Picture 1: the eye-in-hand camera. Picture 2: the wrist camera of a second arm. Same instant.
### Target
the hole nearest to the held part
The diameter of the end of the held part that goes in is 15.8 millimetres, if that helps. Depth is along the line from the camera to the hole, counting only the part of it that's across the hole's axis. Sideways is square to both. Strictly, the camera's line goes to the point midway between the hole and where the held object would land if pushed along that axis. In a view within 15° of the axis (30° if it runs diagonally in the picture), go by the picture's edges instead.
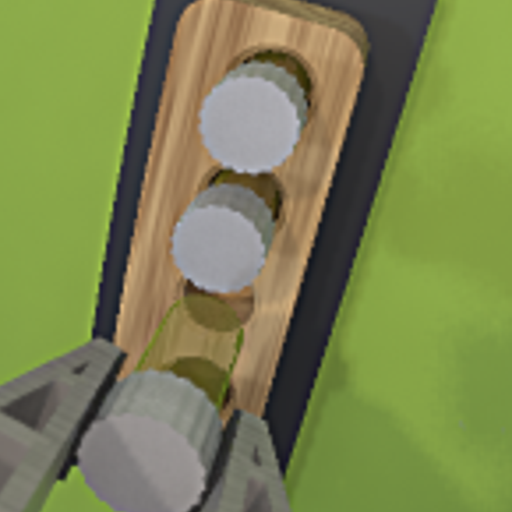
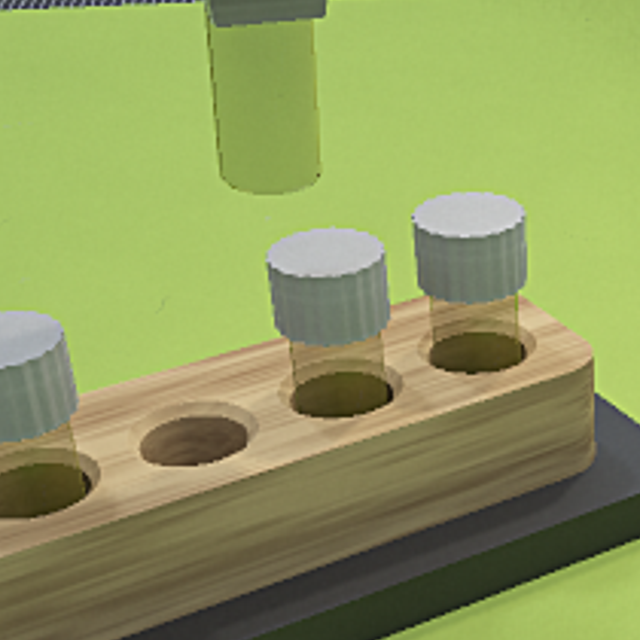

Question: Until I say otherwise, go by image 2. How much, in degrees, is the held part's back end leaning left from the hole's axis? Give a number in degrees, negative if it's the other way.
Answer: -3.1
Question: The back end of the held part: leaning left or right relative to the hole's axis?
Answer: Right
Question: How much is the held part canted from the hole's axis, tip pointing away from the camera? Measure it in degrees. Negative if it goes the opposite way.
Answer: -0.8
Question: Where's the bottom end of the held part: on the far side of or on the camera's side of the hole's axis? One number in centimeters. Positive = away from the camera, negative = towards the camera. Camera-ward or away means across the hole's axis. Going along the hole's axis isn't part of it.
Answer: 0.4
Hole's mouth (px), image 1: (216, 303)
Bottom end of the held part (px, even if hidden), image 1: (204, 329)
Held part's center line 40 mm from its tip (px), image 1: (150, 447)
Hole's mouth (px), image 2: (192, 432)
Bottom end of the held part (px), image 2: (271, 178)
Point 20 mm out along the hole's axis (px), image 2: (174, 325)
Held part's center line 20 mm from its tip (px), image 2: (262, 52)
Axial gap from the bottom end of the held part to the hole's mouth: 4.2 cm
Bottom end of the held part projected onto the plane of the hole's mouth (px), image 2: (300, 408)
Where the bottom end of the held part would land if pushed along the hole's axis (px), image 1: (244, 241)
